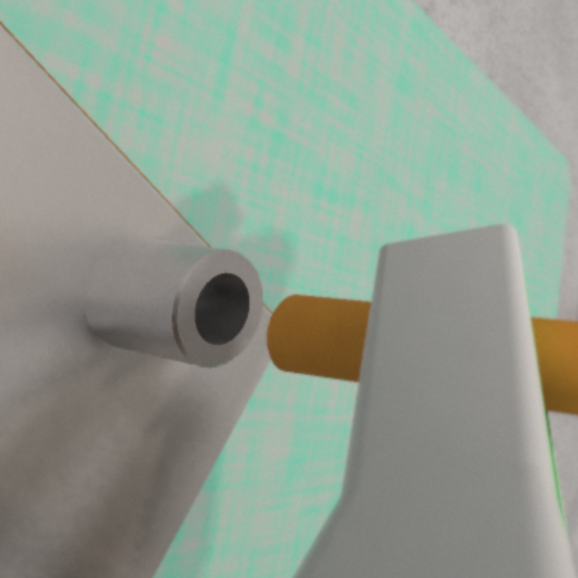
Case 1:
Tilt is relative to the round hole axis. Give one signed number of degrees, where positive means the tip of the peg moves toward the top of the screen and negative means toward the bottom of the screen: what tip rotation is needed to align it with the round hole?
3.0
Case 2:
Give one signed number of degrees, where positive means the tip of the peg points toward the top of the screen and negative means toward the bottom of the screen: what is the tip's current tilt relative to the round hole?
-3.0
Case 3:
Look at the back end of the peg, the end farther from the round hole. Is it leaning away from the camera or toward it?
Away
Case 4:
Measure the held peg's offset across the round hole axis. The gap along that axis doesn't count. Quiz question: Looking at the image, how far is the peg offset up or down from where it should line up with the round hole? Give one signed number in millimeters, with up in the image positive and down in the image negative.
-1.4 mm
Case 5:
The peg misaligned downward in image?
Yes
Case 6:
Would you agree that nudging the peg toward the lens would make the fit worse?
Yes
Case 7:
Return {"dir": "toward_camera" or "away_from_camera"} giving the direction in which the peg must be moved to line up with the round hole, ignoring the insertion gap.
{"dir": "away_from_camera"}
